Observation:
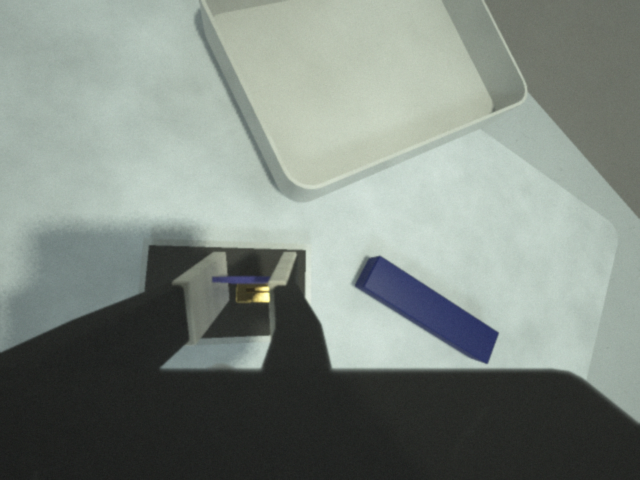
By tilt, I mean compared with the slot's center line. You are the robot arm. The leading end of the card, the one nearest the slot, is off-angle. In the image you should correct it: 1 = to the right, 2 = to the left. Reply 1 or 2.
2

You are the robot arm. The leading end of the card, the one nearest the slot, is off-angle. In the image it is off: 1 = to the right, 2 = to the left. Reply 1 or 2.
1

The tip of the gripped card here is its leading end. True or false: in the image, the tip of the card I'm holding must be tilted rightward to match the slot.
False

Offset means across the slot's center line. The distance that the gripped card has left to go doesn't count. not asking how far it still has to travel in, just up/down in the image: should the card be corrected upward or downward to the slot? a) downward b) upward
a

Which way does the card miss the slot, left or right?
left
